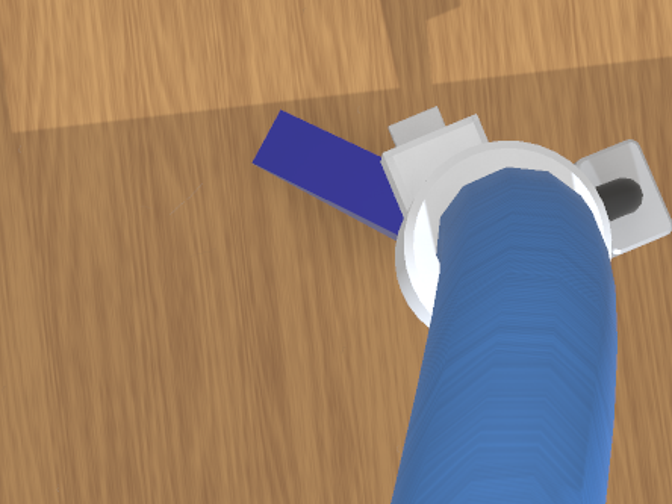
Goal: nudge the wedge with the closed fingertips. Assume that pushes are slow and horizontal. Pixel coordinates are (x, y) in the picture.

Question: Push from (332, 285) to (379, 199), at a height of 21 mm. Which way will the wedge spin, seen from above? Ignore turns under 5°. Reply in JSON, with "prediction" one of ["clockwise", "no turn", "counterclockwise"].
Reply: {"prediction": "counterclockwise"}

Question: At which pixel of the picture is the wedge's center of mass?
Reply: (360, 184)

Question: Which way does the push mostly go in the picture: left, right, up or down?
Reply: up
